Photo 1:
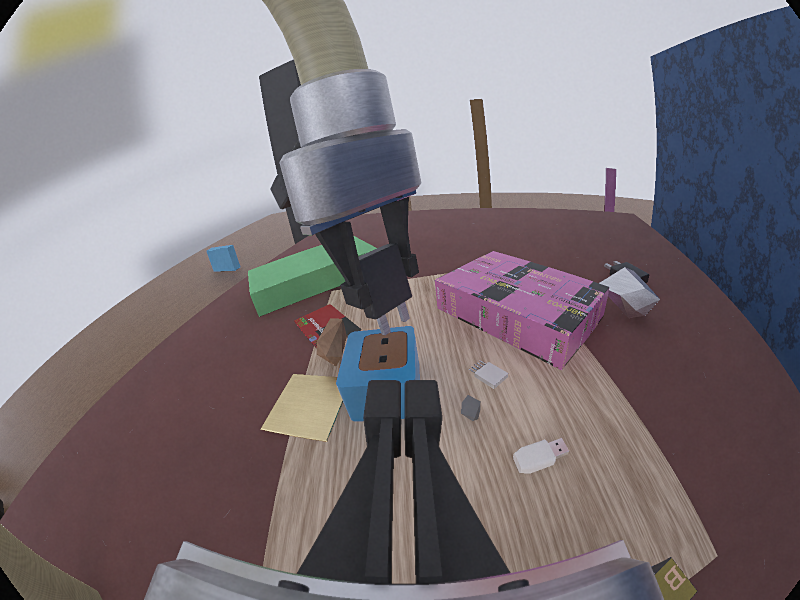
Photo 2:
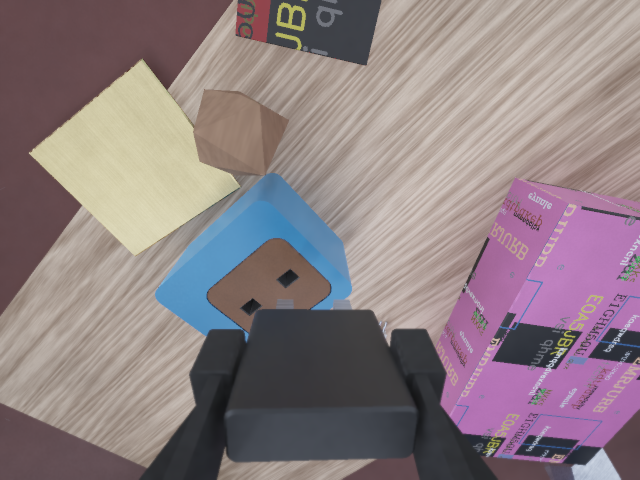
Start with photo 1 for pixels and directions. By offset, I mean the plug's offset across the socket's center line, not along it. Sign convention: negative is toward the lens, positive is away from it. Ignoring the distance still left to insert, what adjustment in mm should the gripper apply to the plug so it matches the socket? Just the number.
-13.3

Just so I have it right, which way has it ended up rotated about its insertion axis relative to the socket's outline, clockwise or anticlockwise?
Clockwise

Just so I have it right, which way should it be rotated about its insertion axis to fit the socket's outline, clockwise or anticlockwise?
Anticlockwise

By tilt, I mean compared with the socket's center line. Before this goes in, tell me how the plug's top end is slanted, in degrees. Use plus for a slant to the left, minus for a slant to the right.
+6°

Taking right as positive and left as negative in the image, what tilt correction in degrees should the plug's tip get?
-6°

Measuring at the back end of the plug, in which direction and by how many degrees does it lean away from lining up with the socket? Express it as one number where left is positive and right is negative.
+6°

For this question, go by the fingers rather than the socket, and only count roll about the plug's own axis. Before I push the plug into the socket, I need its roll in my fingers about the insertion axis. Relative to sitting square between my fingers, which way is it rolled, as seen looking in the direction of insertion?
Clockwise

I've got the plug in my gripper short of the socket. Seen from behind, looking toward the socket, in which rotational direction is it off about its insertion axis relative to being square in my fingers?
Clockwise

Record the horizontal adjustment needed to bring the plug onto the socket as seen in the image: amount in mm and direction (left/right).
13.4 mm left

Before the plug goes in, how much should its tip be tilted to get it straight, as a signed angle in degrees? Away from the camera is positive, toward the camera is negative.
+10°

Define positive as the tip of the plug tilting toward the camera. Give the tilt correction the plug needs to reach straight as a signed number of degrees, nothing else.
-10

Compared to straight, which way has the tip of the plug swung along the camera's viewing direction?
Toward the camera
